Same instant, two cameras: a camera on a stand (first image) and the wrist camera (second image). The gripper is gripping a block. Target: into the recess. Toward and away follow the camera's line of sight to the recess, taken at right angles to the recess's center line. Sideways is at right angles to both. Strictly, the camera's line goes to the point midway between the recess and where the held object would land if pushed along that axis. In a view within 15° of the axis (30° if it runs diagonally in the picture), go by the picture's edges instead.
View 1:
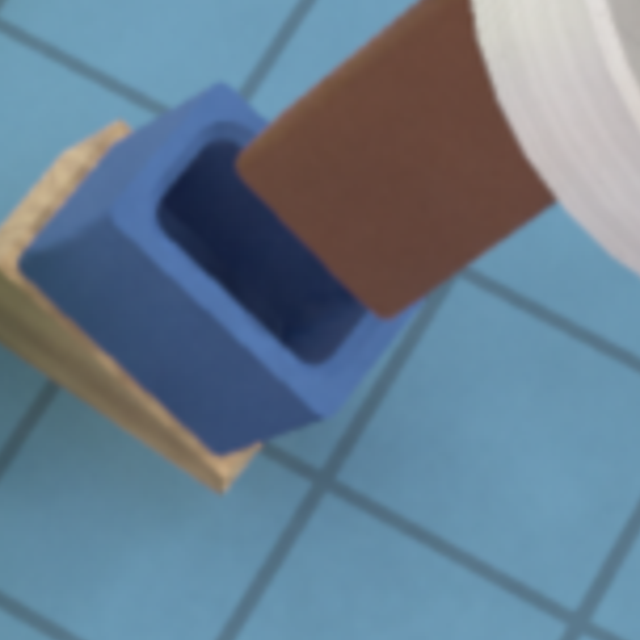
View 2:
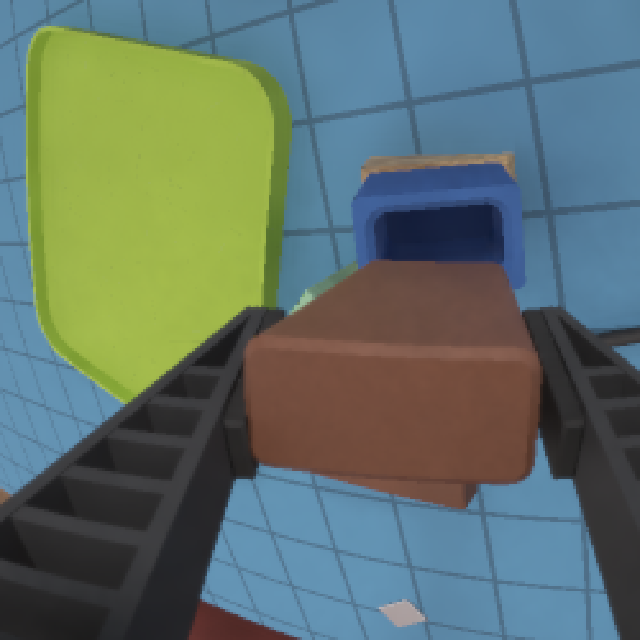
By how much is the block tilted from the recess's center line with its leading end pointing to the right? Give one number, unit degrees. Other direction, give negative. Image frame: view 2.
+4

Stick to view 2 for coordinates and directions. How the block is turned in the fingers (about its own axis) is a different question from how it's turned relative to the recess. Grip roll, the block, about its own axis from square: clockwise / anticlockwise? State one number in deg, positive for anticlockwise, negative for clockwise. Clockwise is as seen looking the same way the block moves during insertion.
-1

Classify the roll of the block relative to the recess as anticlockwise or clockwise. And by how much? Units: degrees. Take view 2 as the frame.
clockwise, 6°

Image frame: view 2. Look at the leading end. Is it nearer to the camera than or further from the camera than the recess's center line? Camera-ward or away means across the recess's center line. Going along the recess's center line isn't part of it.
further

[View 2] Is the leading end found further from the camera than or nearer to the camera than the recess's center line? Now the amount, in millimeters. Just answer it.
further, 3.1 mm

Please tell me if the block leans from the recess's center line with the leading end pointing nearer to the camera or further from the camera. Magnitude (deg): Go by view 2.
further, 11°
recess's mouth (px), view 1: [273, 248]
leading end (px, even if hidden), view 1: [334, 216]
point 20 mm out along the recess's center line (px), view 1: [334, 219]
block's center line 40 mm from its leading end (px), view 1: [492, 95]
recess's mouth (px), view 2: [439, 244]
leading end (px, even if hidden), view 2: [434, 295]
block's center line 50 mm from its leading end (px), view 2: [408, 361]
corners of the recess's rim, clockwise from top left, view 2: [371, 215], [502, 204], [506, 272], [378, 283]
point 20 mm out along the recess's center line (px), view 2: [440, 270]
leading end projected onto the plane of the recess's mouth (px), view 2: [434, 257]
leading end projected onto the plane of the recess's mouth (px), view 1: [252, 256]

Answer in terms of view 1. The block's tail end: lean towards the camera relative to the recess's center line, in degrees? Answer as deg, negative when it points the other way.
-9

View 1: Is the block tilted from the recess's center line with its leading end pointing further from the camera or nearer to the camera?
nearer
